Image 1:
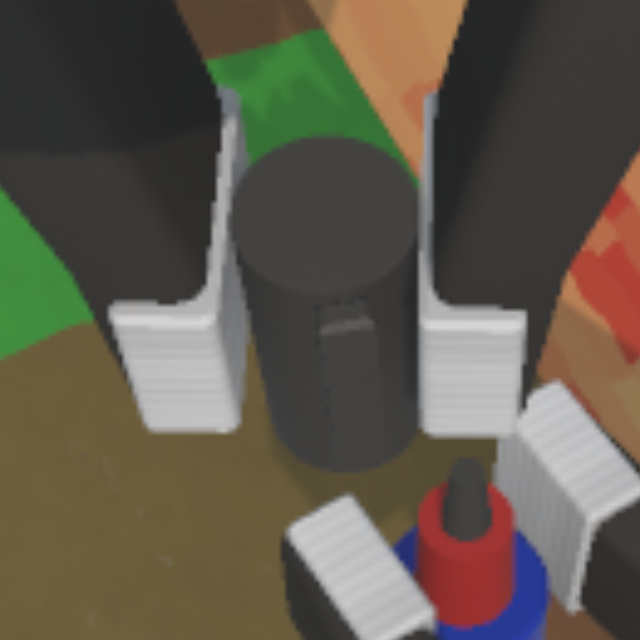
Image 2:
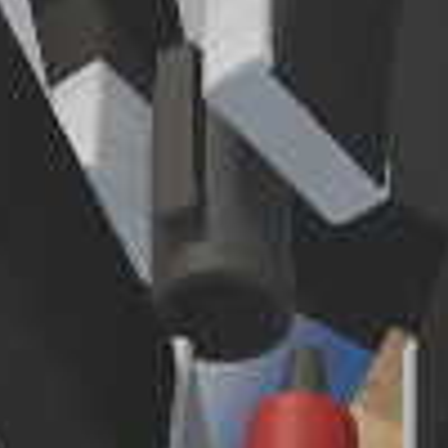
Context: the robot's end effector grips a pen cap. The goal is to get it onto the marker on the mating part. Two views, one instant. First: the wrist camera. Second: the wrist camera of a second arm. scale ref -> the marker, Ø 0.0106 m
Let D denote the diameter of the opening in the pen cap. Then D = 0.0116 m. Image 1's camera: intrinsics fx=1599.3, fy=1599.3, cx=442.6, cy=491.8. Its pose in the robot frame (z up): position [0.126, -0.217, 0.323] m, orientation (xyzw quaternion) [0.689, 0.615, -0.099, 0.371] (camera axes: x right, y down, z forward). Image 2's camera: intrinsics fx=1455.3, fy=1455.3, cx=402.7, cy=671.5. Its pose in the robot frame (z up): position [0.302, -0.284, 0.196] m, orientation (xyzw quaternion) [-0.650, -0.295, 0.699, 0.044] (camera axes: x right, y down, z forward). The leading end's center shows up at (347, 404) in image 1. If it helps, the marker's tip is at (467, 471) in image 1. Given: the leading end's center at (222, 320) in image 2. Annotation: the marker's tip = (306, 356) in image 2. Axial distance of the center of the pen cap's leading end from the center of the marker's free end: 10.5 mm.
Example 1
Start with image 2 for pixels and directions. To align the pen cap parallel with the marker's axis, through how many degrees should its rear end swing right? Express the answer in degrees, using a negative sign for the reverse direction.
5
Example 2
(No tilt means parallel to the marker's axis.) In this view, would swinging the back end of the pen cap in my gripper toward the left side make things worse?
Yes
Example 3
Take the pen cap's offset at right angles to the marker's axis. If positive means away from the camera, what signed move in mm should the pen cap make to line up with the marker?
-7 mm
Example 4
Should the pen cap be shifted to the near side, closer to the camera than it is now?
Yes
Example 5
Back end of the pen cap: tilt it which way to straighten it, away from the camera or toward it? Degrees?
Away from the camera, 5°
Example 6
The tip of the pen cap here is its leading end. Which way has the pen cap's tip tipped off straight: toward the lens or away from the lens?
Away from the lens, by 5°.
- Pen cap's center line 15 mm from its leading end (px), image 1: (337, 315)
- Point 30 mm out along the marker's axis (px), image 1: (474, 260)
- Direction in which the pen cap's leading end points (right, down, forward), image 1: [0.00, 0.43, 0.90]
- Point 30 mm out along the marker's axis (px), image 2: (319, 135)
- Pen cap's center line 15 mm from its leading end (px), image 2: (220, 202)
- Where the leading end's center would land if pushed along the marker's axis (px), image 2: (214, 402)
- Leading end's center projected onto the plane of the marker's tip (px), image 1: (353, 469)
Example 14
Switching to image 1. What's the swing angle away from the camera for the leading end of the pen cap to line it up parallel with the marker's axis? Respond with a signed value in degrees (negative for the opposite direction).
-7
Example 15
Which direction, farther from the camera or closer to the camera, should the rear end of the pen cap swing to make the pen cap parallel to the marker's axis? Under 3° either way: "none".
Farther
